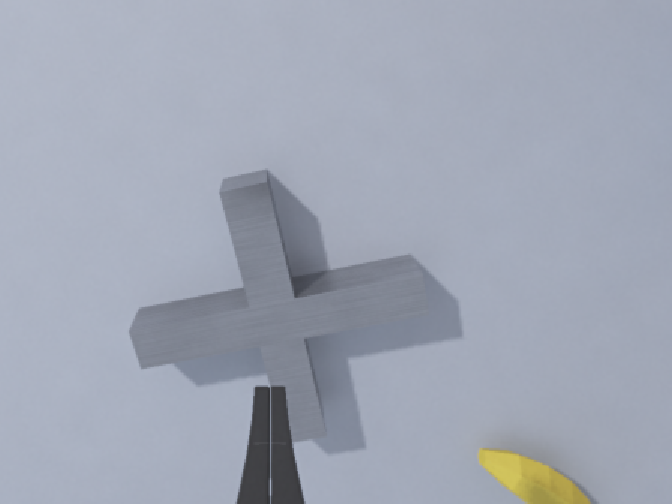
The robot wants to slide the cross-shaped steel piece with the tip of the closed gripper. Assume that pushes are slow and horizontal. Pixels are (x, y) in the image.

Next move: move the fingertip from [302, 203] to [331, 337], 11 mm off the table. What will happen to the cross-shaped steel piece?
It slides, and turns clockwise by about 25° (seen from above).
